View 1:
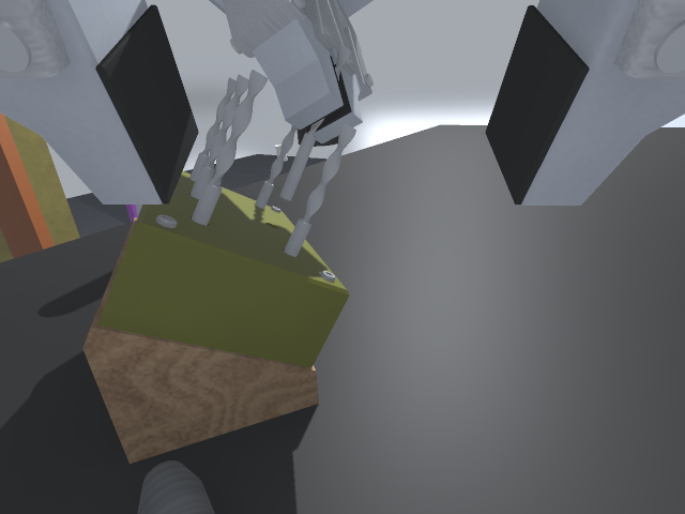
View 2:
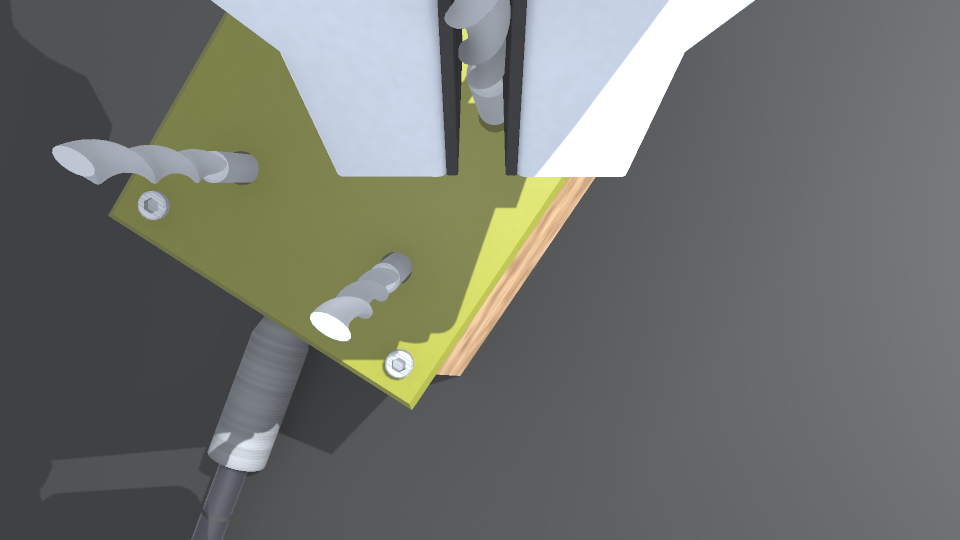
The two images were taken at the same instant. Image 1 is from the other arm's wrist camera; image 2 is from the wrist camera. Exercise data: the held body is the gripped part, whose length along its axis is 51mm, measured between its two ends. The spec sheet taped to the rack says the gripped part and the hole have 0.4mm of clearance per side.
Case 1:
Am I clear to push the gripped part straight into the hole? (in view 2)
Yes. It's lined up and straight, so slide it straight in.
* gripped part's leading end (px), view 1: (284, 199)
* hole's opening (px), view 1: (272, 225)
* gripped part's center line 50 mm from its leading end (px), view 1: (344, 53)
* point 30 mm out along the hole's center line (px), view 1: (309, 145)
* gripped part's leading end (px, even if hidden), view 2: (494, 108)
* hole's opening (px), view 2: (495, 114)
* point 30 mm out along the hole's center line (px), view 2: (494, 85)
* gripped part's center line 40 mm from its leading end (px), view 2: (479, 25)
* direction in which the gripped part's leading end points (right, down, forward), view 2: [0.05, -0.10, 0.99]
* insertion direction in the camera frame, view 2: [0.02, -0.14, 0.99]
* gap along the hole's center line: 0.0102 m
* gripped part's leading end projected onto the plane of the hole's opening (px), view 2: (494, 116)
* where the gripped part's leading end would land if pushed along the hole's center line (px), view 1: (272, 226)
